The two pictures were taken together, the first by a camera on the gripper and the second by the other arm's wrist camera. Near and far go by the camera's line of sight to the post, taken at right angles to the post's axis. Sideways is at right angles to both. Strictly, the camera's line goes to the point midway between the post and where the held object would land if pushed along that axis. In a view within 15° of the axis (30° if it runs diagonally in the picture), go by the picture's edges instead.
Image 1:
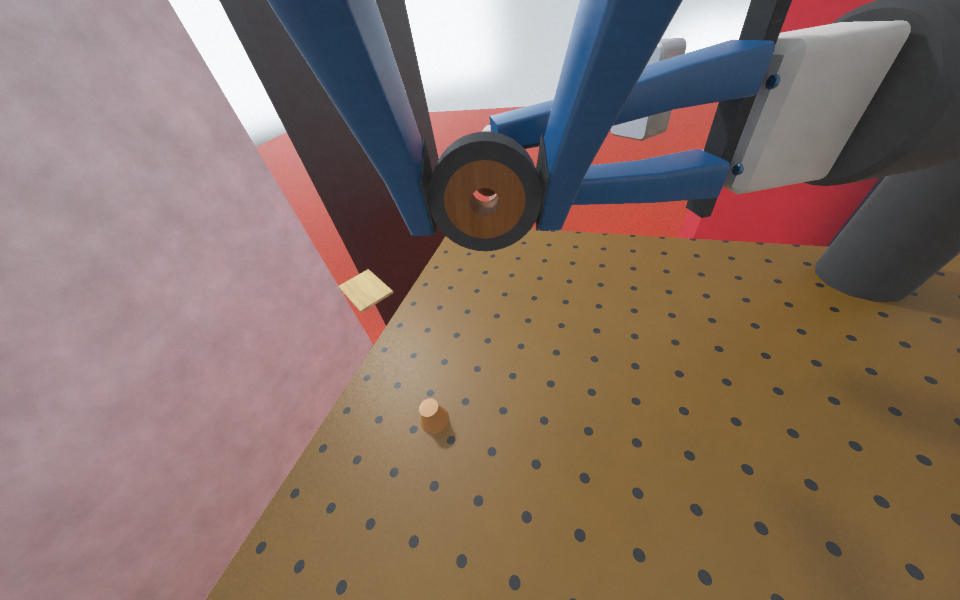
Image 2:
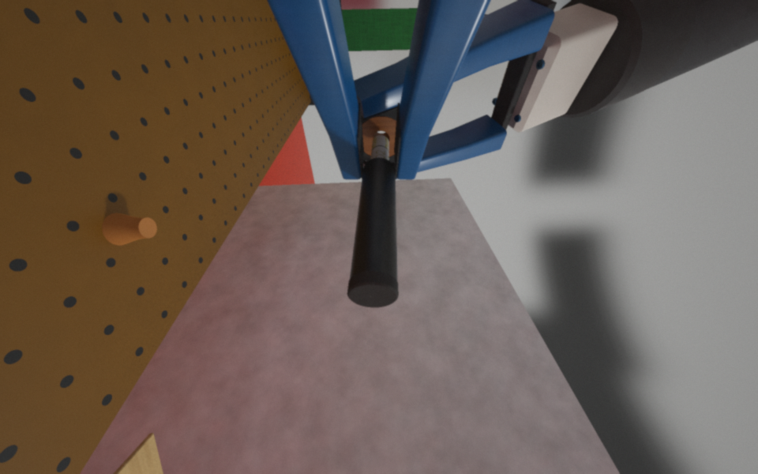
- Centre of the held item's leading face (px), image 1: (485, 188)
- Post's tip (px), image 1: (486, 186)
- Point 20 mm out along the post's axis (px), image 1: (477, 207)
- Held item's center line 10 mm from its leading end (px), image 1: (484, 199)
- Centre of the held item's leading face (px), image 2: (381, 138)
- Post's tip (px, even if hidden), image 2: (380, 141)
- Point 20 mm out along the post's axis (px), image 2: (381, 125)
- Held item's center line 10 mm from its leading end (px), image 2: (381, 128)
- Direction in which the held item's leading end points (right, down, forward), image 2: [-0.02, 0.84, -0.54]
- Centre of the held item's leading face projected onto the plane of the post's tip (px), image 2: (381, 141)
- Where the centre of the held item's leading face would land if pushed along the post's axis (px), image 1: (486, 185)
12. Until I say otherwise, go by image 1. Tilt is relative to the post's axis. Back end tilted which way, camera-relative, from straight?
Toward the camera.
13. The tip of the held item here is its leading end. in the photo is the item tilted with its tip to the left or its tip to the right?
left
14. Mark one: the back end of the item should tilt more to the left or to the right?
left
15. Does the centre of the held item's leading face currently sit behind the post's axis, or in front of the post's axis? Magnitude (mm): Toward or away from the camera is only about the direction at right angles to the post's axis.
0.2 mm in front
